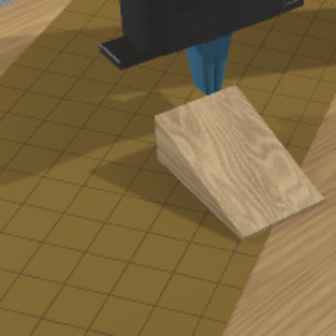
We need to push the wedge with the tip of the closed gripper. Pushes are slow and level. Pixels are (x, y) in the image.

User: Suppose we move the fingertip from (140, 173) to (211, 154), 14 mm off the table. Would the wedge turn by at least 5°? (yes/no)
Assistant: no

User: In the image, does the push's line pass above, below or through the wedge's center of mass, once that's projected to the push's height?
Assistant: Through it

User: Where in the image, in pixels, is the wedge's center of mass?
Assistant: (227, 155)
